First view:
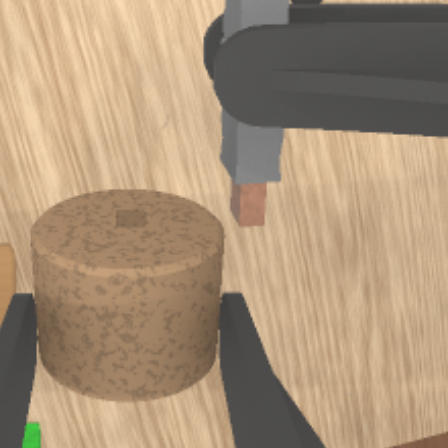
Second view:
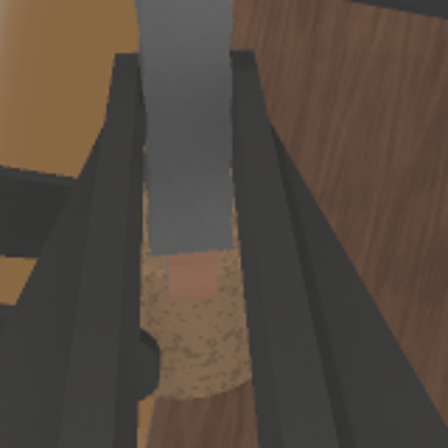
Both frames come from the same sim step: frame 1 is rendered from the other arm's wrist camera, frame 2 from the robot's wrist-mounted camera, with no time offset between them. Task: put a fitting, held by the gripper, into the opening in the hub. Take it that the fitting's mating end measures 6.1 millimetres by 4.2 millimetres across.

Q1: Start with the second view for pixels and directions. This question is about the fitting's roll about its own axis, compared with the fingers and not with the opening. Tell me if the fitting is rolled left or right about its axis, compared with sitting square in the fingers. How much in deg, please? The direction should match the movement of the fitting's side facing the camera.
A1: 6° right
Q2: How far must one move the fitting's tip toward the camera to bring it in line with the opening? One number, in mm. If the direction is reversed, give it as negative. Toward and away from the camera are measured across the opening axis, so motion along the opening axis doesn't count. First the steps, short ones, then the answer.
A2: The second view: tip at (191, 290), opening at (195, 209)
The first view: tip at (246, 218), opening at (130, 218)
Let g be the gap along the axis, d the offset away from the second view's camera, and s the offset to the right in the second view
s ≈ -0.3 mm
In the second view it looks -10.7 mm out along the axis: 0.82 g + 0.57 d = -10.7
In the first view it looks 19.1 mm across the axis (right is positive): -1.0 d + 0.01 s = 19.1
Solving: g = 0.2 mm, d = -19.1 mm
Answer: -19.1
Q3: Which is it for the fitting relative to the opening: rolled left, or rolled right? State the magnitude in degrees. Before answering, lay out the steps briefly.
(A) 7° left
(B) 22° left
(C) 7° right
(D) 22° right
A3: Across its tip, its midline runs from (168, 292) to (214, 288)
Matched to the opening, that would run from (168, 291) to (215, 290)
So it's rolled about 7° right
Answer: C
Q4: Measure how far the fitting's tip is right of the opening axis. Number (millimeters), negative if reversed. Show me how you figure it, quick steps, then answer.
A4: Tip at (191, 290), opening at (195, 209)
Gap along the axis ≈ 0.3 mm
Pushed straight in, it lands at (191, 292)
Its miss has a component of 2.2 px left
Scale that way ≈ 7.27 px/mm
Offset = 2.2 / 7.27 = 0.3 mm
Answer: -0.3
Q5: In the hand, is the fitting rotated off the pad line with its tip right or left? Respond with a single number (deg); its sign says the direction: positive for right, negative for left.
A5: 0
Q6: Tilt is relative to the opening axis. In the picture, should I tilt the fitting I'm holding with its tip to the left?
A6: Yes
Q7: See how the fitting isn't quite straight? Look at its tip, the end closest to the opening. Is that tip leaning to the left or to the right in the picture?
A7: Right
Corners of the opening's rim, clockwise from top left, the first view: (116, 209), (145, 209), (145, 227), (115, 227)
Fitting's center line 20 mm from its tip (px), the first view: (252, 103)
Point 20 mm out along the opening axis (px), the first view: (130, 101)
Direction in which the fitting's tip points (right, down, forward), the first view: [0.02, 0.85, 0.53]
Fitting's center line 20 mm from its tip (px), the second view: (187, 159)
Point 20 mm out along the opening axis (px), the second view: (197, 88)
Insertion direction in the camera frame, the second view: [-0.03, 0.90, 0.44]
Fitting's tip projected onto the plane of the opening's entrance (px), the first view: (246, 220)
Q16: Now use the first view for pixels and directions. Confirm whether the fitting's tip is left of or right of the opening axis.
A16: Right
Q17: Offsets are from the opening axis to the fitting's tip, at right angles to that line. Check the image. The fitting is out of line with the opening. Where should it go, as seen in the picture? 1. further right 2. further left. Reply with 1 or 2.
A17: 2
